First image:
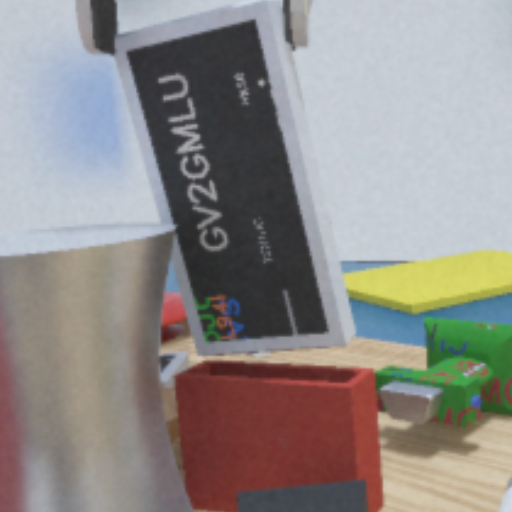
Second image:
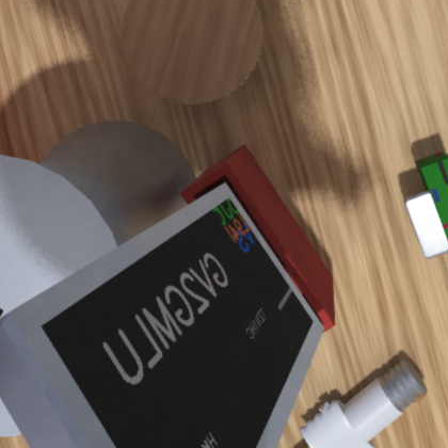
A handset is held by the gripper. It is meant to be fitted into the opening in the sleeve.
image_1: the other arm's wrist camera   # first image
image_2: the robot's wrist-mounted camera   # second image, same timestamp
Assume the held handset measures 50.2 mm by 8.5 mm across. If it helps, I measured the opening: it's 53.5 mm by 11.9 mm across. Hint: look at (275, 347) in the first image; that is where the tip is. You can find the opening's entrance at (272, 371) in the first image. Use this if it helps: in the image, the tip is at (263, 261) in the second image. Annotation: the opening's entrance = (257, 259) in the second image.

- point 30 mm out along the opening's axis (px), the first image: (263, 273)
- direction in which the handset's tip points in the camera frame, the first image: [0.21, 0.95, 0.23]
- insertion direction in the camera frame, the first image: [0.07, 0.99, 0.13]
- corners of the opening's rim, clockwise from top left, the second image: (192, 196), (224, 174), (322, 323), (289, 344)
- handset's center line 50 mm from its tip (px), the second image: (202, 334)
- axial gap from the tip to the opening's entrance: 6.5 mm
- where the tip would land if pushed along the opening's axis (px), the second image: (265, 254)
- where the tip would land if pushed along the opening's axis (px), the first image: (277, 368)
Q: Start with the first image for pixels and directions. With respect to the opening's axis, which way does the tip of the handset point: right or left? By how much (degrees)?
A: right, 9°
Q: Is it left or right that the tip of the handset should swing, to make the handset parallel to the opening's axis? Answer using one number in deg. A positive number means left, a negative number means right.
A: 9
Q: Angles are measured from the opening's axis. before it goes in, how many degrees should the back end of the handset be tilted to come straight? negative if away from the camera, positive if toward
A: -5°
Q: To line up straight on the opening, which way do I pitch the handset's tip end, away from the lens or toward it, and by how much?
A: Toward the lens, 5°
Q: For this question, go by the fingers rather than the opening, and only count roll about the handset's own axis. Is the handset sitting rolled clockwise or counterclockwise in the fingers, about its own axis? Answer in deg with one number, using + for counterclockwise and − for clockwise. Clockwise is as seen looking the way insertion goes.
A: -21
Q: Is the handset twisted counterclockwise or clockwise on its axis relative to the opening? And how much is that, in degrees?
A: counterclockwise, 3°
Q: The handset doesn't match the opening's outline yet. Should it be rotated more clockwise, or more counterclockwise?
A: It should be rotated more clockwise.
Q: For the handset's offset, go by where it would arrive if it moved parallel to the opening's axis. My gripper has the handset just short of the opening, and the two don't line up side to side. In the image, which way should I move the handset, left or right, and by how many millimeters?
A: Left, 1.6 mm
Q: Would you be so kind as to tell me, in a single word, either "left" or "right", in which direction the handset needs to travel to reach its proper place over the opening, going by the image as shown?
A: left
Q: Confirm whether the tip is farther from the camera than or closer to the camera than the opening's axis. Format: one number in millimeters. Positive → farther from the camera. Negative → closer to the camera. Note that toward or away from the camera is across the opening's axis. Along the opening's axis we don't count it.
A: 2.6
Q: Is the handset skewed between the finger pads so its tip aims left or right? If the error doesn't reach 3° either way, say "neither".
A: right
